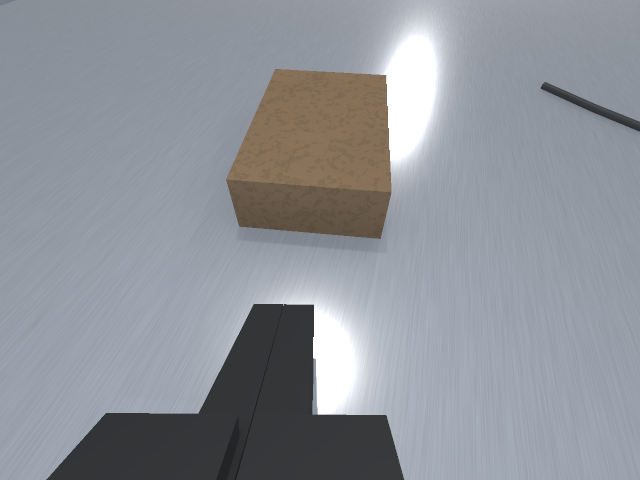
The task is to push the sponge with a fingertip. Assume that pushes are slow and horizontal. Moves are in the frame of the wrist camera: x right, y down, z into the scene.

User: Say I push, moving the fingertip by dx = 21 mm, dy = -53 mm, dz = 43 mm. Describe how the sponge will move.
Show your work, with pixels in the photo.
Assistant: The push goes from (284, 339) to (343, 185).
In the photo, it goes mostly up.
The center of mass is at (320, 142).
The push's line passes right of the center of mass.
Pushing up, right of the center of mass, turns it counterclockwise.
Answer: It slides, and turns counterclockwise by about 10° (seen from above).
